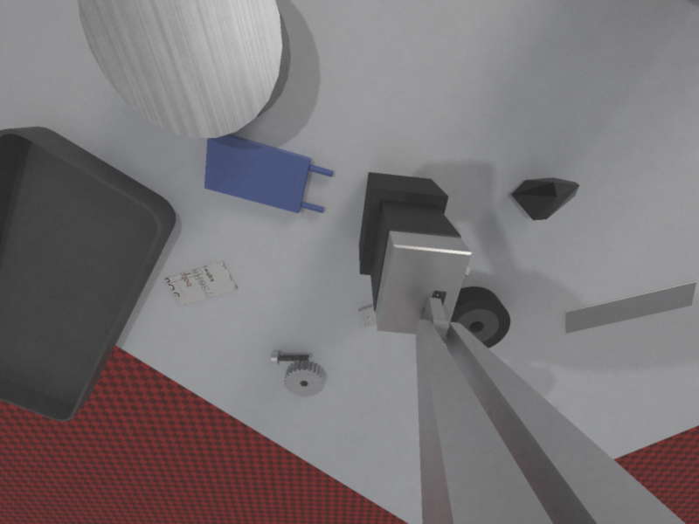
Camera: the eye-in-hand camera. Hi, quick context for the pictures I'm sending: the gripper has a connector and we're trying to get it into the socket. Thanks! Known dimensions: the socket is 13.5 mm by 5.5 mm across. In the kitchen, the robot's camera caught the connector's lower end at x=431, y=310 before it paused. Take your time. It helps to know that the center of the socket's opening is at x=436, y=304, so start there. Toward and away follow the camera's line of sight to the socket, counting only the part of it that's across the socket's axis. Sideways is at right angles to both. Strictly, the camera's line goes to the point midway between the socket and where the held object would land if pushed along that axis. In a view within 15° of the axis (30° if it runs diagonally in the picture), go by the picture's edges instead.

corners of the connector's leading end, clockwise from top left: x=428, y=296, x=441, y=298, x=433, y=323, x=421, y=321
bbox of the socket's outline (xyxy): [426, 290, 447, 318]
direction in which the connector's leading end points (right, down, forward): [0.10, -0.50, 0.86]

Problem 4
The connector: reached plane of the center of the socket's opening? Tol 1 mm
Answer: yes
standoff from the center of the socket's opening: 1 mm
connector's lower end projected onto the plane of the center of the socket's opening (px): x=430, y=309
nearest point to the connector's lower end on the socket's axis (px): x=436, y=305
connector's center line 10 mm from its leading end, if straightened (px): x=436, y=325

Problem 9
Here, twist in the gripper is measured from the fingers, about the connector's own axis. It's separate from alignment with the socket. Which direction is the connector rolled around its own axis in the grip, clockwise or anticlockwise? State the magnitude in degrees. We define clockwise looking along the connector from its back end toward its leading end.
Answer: 0 degrees

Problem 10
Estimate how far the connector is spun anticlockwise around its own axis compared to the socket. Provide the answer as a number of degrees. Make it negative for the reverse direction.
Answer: 0

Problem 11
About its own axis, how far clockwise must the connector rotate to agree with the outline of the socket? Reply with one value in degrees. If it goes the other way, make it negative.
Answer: 0

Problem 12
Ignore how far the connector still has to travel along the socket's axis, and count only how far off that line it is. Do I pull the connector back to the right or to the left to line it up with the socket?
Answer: right

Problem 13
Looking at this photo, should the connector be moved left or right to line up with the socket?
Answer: It should be moved right.
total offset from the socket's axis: 3 mm
